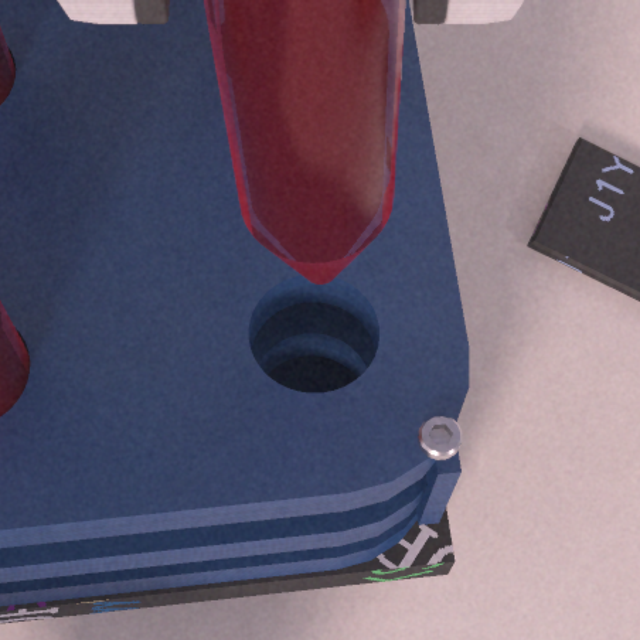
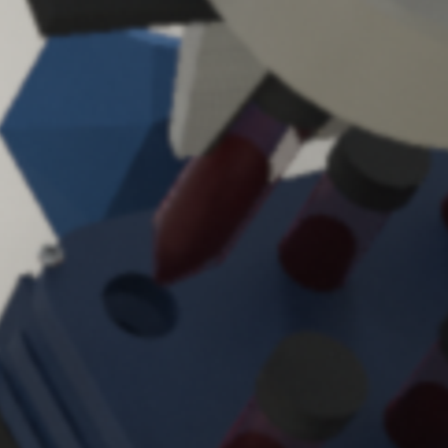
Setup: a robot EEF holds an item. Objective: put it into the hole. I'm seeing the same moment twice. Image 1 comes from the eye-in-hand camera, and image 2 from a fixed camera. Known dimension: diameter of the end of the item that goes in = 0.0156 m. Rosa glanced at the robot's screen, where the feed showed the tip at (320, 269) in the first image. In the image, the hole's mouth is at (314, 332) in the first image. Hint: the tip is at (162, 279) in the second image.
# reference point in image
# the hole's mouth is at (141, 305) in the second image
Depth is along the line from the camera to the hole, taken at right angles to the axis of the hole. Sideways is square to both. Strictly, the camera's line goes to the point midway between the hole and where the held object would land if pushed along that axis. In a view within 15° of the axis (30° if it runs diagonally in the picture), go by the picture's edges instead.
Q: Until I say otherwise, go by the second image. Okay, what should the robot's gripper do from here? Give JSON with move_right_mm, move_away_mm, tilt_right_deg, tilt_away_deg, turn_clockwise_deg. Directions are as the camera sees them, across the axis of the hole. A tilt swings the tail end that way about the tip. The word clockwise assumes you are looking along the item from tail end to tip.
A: {"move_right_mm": -1.1, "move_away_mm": 1.8, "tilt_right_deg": -3, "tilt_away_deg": -2, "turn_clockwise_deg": 0}
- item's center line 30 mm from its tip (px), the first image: (309, 83)
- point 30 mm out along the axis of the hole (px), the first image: (319, 186)
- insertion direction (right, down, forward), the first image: [0.00, 0.27, 0.96]
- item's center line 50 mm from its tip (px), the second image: (272, 113)
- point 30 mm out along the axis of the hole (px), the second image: (194, 212)
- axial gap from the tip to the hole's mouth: 1.15 cm
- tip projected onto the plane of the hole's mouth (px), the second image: (142, 313)
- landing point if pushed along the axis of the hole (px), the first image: (318, 318)
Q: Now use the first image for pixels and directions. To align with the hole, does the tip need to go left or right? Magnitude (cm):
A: left, 0.05 cm
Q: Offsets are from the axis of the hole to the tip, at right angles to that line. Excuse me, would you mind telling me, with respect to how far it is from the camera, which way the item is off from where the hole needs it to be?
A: Too far from the camera
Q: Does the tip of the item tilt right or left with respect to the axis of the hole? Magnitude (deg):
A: right, 3°
